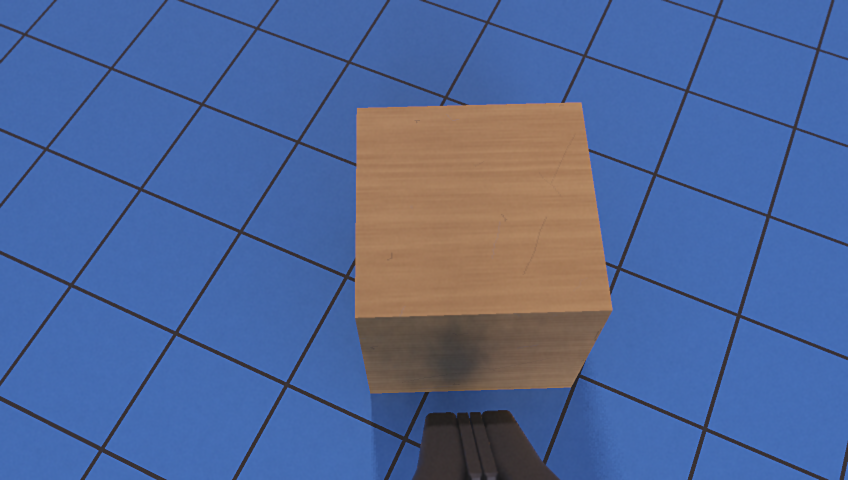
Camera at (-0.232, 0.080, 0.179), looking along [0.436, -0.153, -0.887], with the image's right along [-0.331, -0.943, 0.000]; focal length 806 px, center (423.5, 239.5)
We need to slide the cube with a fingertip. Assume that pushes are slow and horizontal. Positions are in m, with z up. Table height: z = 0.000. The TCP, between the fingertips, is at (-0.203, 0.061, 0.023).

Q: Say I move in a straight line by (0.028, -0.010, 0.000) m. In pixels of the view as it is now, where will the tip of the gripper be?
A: (466, 319)

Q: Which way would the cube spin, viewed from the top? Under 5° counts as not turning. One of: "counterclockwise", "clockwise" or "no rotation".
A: no rotation
